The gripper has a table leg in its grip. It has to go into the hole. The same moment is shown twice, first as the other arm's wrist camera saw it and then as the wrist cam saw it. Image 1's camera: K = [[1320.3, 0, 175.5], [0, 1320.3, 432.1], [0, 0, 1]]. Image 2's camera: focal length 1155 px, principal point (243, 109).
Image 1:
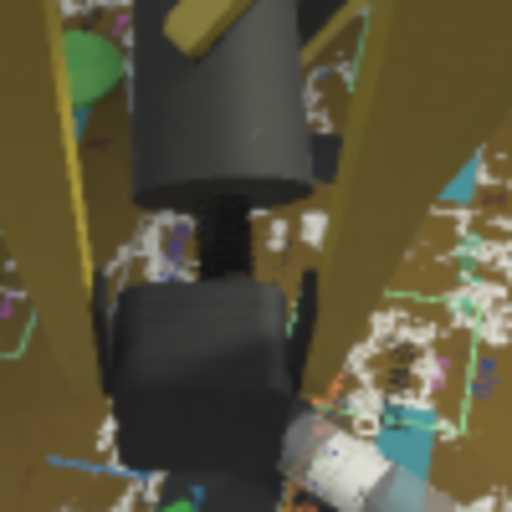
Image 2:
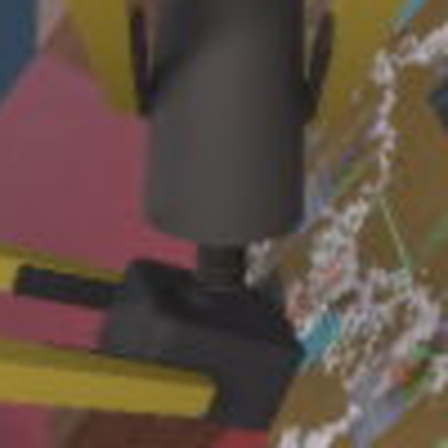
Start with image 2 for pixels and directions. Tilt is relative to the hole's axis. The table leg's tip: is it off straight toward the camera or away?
Away, by 8°.
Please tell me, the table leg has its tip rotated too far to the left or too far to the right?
Too far to the right.
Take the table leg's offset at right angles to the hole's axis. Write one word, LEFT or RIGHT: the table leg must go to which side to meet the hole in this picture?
LEFT
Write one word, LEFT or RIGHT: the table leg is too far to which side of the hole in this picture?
RIGHT
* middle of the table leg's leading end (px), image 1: (226, 284)
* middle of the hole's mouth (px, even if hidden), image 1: (215, 309)
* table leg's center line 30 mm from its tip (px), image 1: (217, 98)
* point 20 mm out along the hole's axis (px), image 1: (214, 201)
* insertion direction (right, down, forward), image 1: [0.00, 0.92, -0.40]
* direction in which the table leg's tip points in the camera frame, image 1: [0.05, 1.00, -0.02]
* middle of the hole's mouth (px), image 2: (190, 301)
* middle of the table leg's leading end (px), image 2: (220, 280)
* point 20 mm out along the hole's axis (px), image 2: (232, 208)
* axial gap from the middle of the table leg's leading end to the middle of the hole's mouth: 6 mm
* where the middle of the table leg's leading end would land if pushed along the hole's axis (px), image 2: (207, 309)
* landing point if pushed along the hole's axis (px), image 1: (227, 319)
